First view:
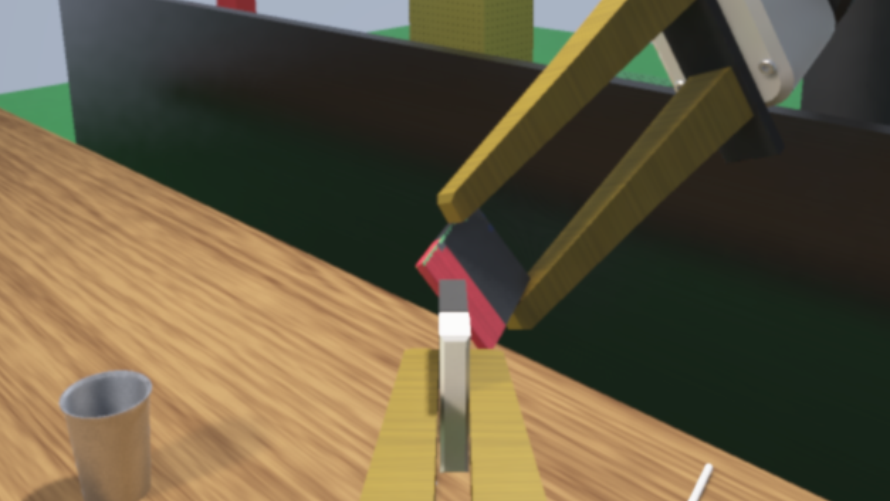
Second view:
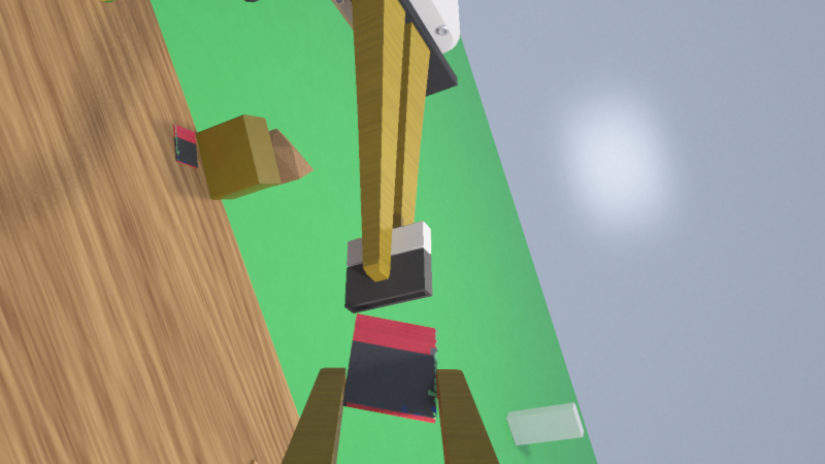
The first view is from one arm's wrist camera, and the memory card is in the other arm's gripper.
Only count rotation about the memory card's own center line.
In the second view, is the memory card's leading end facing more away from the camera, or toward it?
Away
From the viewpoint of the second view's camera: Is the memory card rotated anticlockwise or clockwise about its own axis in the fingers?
Clockwise
